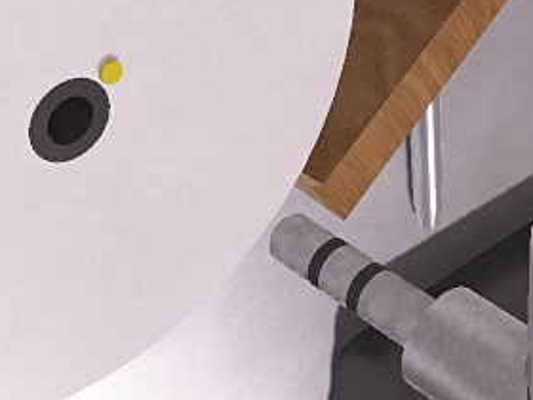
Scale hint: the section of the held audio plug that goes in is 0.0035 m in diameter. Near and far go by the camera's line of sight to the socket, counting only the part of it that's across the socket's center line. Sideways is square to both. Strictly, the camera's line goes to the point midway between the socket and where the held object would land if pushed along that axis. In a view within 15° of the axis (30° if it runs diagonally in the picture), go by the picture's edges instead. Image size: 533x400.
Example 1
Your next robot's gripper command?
Move the held audio plug 2 mm toward the bottom of the picture and 2 mm away from the viewer. Then push it straight in.
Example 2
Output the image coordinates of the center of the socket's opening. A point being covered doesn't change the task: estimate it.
(70, 120)
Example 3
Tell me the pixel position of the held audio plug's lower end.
(283, 233)
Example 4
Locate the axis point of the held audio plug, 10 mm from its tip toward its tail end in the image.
(391, 304)
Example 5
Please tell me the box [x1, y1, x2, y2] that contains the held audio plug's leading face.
[269, 216, 297, 249]
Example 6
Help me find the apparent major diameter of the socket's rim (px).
54 px
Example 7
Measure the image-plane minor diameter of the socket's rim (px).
39 px
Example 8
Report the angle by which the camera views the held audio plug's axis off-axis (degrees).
54 deg
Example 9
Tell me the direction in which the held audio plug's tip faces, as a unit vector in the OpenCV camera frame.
[-0.76, -0.41, 0.51]
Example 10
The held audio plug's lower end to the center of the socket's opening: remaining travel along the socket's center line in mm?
25 mm
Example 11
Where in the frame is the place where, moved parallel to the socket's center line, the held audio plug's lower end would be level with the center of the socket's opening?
(64, 89)
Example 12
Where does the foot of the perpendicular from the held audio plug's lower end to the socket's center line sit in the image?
(285, 265)
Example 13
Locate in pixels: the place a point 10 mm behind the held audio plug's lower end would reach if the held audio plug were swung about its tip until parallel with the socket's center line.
(393, 305)
